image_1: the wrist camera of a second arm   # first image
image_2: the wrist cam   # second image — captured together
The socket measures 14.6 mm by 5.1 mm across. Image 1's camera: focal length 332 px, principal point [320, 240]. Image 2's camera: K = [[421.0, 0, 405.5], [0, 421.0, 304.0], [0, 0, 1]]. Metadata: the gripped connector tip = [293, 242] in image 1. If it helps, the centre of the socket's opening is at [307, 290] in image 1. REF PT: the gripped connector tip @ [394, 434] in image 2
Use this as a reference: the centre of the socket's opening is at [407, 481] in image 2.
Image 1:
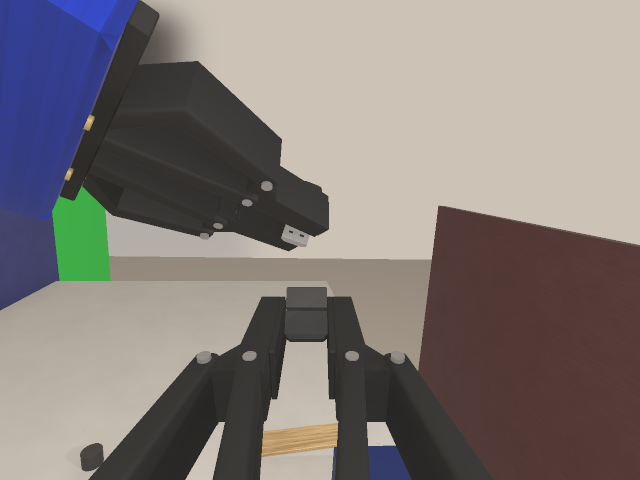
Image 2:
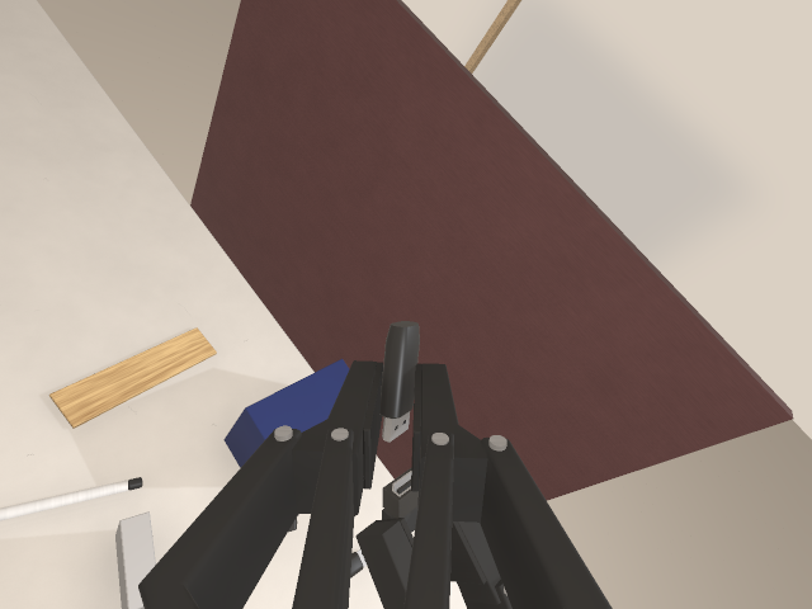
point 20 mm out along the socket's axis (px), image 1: [307, 254]
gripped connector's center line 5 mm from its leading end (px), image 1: [295, 234]
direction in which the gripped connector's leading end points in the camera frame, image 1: [-0.21, 0.80, -0.56]
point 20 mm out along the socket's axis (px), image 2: [409, 440]
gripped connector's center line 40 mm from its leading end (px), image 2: [404, 327]
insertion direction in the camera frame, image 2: [-0.02, 0.93, 0.36]
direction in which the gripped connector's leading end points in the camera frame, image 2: [-0.10, 0.99, 0.13]
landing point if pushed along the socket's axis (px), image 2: [393, 491]
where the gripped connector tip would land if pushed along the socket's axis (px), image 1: [291, 290]
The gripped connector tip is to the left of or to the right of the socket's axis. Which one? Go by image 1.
left
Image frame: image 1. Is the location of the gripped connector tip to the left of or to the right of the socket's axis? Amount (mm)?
left, 8 mm
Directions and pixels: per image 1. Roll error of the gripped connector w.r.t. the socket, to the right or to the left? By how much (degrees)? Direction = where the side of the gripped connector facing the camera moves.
right, 16.2°
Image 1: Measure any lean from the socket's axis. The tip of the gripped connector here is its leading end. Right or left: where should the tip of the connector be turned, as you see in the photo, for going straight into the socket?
right
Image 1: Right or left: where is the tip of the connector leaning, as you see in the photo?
left
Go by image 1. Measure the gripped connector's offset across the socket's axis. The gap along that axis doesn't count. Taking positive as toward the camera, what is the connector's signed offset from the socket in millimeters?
-1 mm
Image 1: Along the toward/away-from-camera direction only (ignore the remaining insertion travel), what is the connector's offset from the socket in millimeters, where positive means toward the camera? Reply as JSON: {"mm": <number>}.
{"mm": -1}
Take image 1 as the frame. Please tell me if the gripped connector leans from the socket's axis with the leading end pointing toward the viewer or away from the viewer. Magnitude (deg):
toward, 5.4°
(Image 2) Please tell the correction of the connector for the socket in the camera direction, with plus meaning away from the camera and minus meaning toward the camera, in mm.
+5 mm
